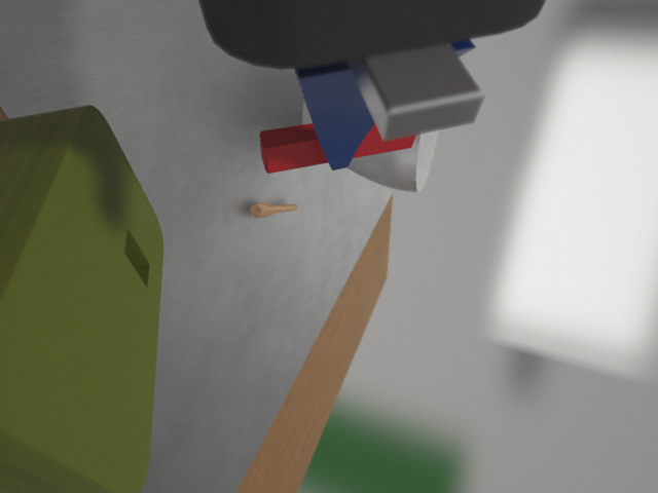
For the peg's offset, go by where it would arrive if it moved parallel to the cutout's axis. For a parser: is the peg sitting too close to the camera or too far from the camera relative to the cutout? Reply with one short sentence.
It is too far from the camera.

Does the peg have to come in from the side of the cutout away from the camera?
Yes

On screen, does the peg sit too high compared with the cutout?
Yes

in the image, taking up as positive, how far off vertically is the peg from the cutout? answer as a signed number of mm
+20.4 mm

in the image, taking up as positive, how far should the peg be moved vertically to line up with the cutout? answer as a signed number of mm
-20.4 mm

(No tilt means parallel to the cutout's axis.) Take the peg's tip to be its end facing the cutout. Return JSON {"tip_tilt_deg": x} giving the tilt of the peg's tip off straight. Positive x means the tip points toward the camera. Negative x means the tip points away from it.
{"tip_tilt_deg": 5.8}

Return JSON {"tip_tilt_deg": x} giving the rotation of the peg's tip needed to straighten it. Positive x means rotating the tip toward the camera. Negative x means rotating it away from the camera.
{"tip_tilt_deg": -5.8}
